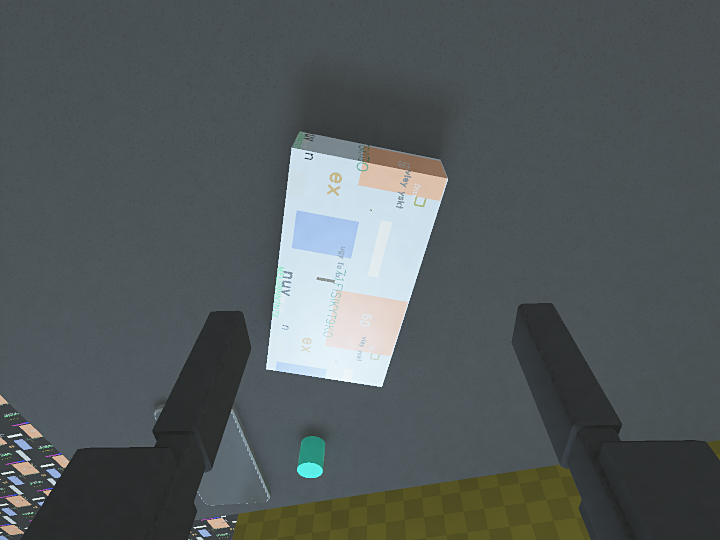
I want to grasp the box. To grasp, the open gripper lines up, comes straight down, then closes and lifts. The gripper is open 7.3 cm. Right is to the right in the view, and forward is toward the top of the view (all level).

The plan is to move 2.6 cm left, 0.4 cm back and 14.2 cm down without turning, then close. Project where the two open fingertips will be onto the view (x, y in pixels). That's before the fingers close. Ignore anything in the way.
[262, 168] and [394, 163]

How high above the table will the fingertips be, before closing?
4.1 cm

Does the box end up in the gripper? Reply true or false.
false

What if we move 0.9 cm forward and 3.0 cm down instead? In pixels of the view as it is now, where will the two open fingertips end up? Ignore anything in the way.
[265, 248] and [493, 241]

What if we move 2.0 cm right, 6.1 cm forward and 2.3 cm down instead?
[316, 82] and [617, 68]

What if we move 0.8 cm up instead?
[240, 351] and [523, 345]

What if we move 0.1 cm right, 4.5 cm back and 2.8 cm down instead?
[283, 374] and [474, 370]

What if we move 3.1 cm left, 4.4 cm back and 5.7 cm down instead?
[221, 321] and [387, 317]

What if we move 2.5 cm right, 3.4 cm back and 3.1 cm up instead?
[334, 512] and [622, 510]

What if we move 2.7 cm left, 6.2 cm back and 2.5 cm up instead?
[167, 537] and [406, 536]

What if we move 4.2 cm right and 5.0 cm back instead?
[392, 445] and [614, 443]
